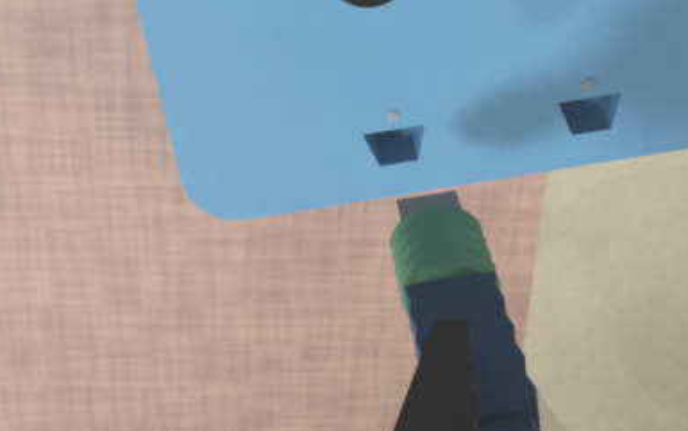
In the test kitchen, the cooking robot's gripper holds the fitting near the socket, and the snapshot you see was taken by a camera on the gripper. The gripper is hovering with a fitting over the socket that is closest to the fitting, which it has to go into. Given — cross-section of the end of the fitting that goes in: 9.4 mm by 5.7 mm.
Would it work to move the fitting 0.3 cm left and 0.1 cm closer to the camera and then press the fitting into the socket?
Not yet. Tilt the fitting's rear end 3° farther from the camera, pivoting on its tip. Then make that move, and slide it straight in.
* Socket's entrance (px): [396, 146]
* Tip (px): [428, 209]
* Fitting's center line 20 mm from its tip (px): [447, 282]
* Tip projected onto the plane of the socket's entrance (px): [414, 147]
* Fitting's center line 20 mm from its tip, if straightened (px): [445, 289]
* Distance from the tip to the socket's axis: 0.3 cm
